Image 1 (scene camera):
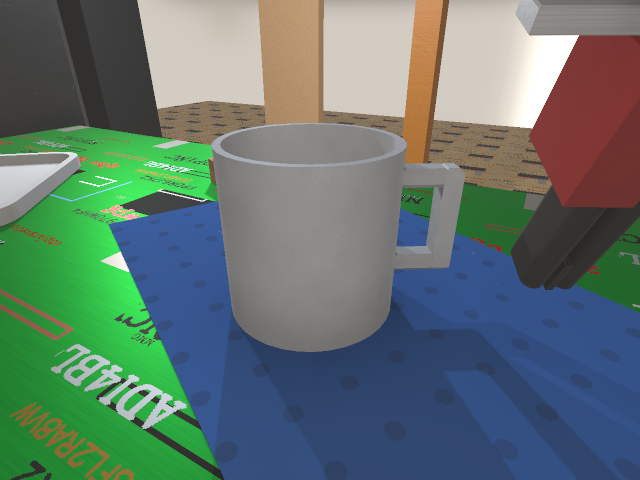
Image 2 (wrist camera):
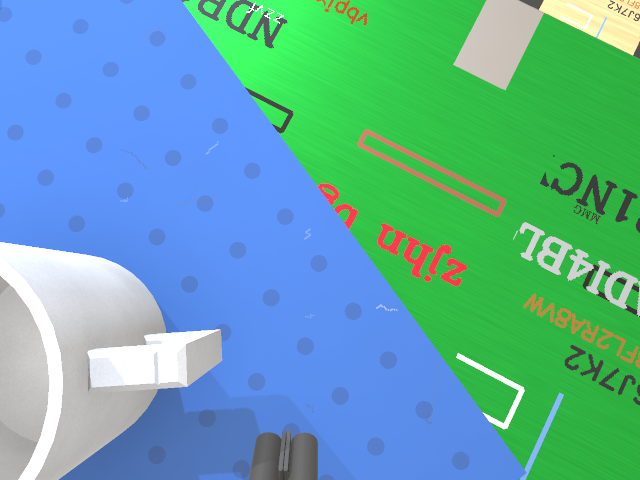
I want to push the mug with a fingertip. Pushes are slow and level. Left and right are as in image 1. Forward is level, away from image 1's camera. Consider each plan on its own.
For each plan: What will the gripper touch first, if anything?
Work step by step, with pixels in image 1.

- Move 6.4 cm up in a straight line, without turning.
Path of the gripper's tip: (539, 267) to (589, 104)
Height above the table: 3.8 cm to 10.2 cm
Nothing is in the way.
Answer: Nothing

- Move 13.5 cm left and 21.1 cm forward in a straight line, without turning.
Path of the gripper's tip: (539, 267) to (270, 146)
Height above the table: 3.8 cm to 3.8 cm
After 3.0 cm, a finger hits the mug at (455, 225).
Answer: The mug

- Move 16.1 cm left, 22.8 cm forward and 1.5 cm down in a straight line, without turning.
Path of the gripper's tip: (539, 267) to (246, 157)
Height above the table: 3.8 cm to 2.3 cm
After 2.8 cm, a finger hits the mug at (454, 230).
Answer: The mug

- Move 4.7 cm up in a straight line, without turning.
Path of the gripper's tip: (539, 267) to (574, 155)
Height above the table: 3.8 cm to 8.4 cm
Nothing is in the way.
Answer: Nothing

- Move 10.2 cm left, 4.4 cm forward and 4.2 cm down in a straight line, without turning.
Path of the gripper's tip: (539, 267) to (299, 292)
Height above the table: 3.8 cm to -0.5 cm
After 4.6 cm, a finger hits the mug at (395, 169).
Answer: The mug
